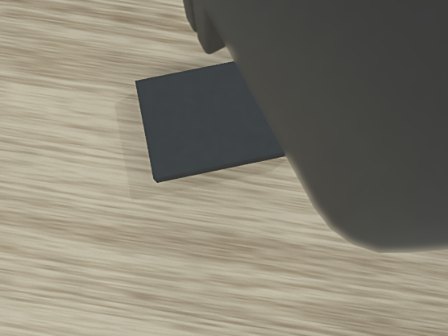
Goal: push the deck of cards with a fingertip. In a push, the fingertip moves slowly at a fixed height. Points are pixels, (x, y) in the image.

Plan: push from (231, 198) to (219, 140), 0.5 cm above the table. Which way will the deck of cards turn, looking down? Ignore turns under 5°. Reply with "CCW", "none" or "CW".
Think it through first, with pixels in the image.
In the image, it goes mostly up.
The center of mass is at (215, 118).
The push's line passes through the center of mass.
Pushing up, through the center of mass, slides it with almost no turn.
Answer: none
